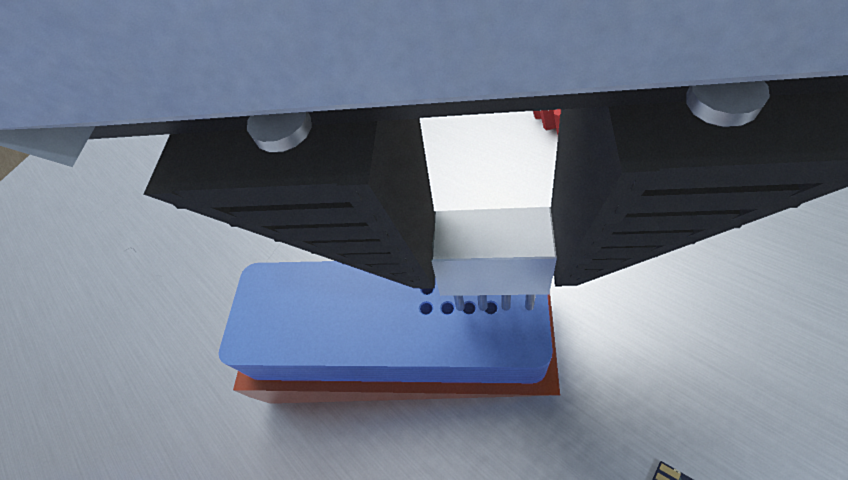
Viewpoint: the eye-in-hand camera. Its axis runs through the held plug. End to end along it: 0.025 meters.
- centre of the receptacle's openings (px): [458, 298]
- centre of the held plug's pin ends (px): [494, 296]
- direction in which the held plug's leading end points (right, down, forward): [0.12, 0.55, 0.83]
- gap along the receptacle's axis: 4 mm
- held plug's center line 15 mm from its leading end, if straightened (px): [493, 265]
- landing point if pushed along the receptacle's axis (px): [494, 303]
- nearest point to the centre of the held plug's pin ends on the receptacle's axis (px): [456, 290]
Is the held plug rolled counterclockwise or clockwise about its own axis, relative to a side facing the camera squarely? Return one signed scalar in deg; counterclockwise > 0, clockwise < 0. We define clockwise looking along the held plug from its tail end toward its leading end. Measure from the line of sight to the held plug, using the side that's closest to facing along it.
0
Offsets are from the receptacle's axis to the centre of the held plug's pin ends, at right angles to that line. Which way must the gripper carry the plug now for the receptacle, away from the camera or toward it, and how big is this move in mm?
Away from the camera, 2 mm.
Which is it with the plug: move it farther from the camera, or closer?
Move it farther from the camera, 2 mm.
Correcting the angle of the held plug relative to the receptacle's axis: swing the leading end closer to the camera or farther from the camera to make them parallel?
farther
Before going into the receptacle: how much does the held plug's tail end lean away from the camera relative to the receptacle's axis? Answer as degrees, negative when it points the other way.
3
